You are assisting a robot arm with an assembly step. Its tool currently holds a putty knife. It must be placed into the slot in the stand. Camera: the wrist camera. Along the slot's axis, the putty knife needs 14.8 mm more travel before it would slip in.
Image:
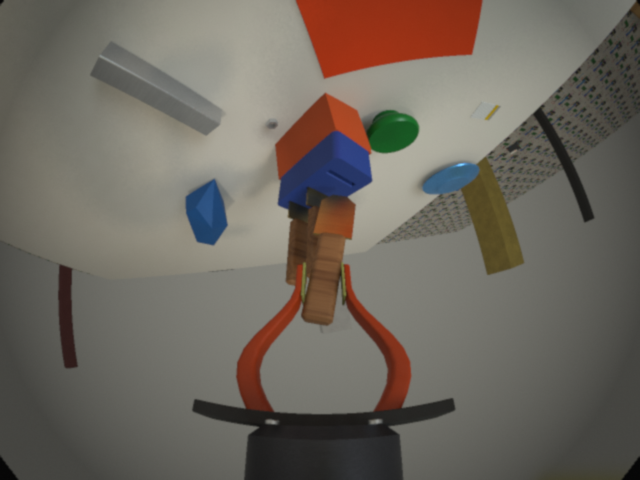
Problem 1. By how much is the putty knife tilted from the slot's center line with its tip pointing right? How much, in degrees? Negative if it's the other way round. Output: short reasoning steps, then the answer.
Tip at [339, 195]
50 mm back along its center line: [330, 250]
If it were straight, that would be at [341, 259]
The difference has a component of 10.7 px left
At about 1.56 px/mm, that's 10.7 / 1.56 = 6.9 mm
Its tail end leans asin(6.9 / 50) = 8° that way, so its tip points right
Answer: 8
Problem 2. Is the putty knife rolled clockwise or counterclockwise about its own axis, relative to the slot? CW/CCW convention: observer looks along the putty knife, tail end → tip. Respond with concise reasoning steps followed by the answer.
Across its tip, its midline runs from [332, 195] to [347, 196]
Matched to the slot, that would run from [334, 191] to [345, 199]
So it's rolled about 40° counterclockwise
Answer: counterclockwise
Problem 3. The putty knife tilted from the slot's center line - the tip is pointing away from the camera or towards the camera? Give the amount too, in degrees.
away, 13 degrees
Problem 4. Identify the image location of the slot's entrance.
[341, 178]
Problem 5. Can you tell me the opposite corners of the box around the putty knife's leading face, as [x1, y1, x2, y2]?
[332, 194, 347, 197]
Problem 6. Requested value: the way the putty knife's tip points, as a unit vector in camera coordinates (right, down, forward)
[0.18, -0.77, 0.61]
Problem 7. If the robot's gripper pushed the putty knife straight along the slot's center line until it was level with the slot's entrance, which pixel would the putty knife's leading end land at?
[339, 180]
